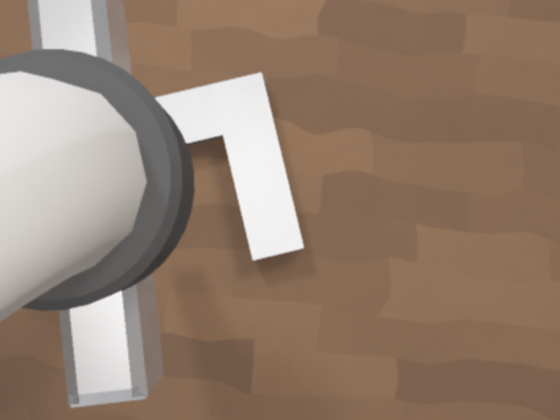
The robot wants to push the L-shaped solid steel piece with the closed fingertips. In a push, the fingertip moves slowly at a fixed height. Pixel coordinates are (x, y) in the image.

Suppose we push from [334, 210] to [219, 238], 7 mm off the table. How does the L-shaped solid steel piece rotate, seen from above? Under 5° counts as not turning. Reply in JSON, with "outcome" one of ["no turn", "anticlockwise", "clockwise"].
{"outcome": "clockwise"}
